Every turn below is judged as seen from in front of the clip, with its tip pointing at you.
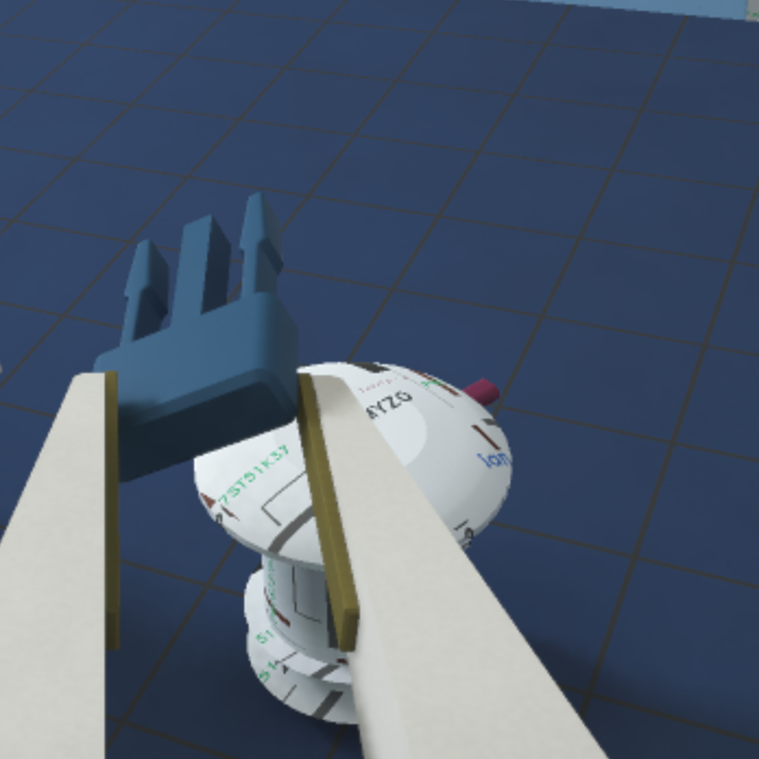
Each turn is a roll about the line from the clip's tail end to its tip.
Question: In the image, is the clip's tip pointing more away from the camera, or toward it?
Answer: Away
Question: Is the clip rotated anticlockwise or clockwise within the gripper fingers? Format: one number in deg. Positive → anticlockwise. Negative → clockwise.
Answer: -31
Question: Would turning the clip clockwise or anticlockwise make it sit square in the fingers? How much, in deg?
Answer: Anticlockwise, 31°
